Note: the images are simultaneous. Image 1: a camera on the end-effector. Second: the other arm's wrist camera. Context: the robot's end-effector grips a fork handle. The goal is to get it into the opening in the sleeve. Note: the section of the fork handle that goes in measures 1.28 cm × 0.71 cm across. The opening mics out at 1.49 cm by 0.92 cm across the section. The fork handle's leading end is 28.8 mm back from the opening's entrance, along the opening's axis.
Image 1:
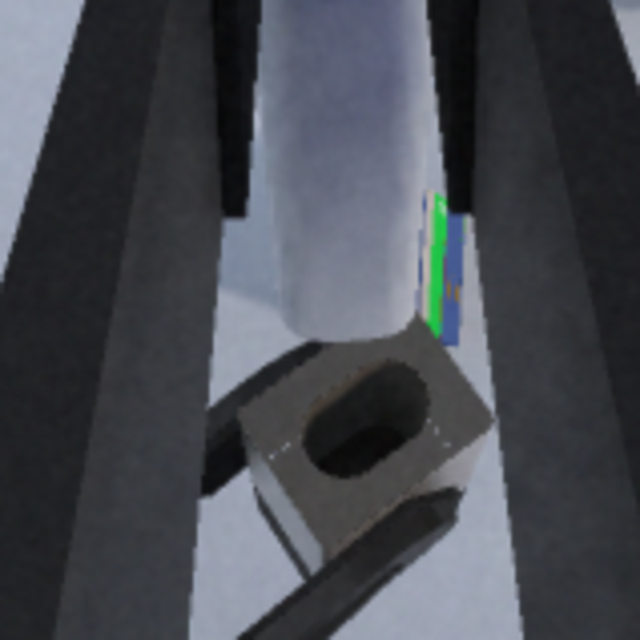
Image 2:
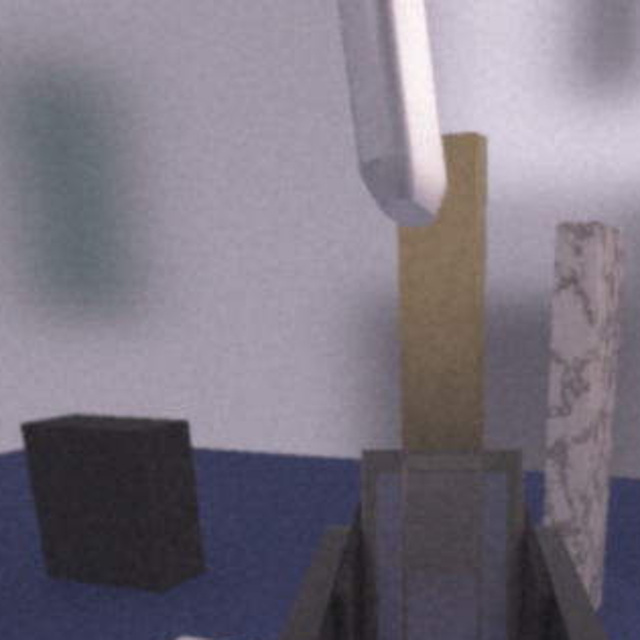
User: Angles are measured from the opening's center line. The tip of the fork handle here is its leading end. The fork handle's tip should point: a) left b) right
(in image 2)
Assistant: a
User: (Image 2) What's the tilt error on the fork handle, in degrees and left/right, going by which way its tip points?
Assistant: 7° right
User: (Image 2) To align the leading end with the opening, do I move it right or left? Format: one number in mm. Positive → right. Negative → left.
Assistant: 4
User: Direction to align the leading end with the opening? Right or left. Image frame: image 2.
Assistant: right
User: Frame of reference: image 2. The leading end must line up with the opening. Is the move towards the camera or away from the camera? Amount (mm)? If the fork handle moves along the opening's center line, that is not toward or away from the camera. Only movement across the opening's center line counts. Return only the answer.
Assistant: 0 mm
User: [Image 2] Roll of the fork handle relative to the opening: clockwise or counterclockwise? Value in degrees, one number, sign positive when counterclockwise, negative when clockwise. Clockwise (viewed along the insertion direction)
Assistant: -32
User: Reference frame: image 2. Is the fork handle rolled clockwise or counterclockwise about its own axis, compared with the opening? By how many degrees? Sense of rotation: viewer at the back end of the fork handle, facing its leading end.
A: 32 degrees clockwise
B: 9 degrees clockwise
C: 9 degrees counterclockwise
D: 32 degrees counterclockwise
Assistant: A
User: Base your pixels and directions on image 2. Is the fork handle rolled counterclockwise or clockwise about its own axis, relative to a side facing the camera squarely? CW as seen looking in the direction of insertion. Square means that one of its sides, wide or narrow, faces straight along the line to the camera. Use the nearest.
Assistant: clockwise
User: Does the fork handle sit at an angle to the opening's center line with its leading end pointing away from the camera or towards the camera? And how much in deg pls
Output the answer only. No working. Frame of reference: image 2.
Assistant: 4 degrees towards
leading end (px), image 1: (347, 319)
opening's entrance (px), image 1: (366, 418)
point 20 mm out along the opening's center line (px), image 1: (370, 375)
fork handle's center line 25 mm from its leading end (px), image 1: (346, 196)
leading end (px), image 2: (409, 214)
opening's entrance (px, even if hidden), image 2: (442, 462)
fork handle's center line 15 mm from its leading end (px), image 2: (392, 88)
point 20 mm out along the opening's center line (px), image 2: (442, 291)
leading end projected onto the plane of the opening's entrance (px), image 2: (409, 462)
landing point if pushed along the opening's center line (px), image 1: (344, 388)
